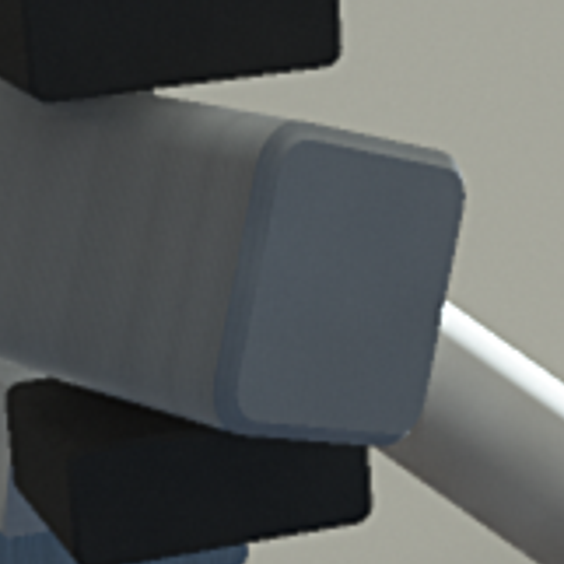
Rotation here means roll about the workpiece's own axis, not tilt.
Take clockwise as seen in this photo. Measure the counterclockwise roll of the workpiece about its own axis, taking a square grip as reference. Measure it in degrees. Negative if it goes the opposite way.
-18.5
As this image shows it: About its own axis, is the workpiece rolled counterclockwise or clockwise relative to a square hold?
clockwise
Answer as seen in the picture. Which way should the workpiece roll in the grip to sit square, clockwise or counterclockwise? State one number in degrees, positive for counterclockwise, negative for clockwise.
18.5
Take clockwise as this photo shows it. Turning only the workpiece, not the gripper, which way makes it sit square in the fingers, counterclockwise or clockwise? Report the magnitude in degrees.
counterclockwise, 18.5°
